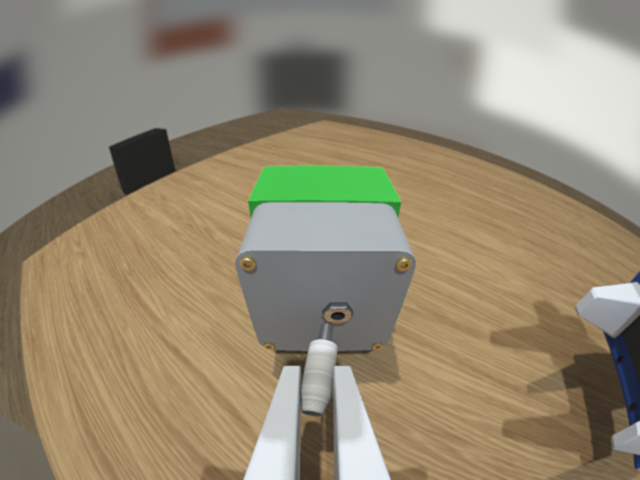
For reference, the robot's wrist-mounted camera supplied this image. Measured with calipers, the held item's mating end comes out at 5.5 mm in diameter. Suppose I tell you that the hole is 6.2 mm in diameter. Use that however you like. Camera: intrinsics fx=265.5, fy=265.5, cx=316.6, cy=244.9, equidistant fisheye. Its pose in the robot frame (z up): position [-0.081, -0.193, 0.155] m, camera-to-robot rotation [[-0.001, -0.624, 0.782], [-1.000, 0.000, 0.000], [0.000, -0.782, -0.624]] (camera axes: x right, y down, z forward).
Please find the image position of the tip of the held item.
[327, 325]
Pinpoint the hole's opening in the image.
[337, 316]
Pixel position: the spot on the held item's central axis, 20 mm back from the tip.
[320, 366]
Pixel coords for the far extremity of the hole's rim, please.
[337, 320]
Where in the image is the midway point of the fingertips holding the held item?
[317, 372]
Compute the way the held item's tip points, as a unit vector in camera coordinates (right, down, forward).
[0.16, -0.62, 0.77]
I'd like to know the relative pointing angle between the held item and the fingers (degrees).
9
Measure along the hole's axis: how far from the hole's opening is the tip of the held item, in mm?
0.4 mm
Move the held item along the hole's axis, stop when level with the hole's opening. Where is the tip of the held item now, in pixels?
[327, 324]
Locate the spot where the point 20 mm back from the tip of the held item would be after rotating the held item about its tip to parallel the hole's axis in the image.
[328, 366]
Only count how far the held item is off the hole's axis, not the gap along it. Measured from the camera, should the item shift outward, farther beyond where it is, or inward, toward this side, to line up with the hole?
Inward
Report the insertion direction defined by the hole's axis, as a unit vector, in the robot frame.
[1.00, -0.01, 0.00]
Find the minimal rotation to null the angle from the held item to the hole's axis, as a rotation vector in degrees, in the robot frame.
[0, 0, 9]
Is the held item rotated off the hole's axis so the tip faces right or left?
Right
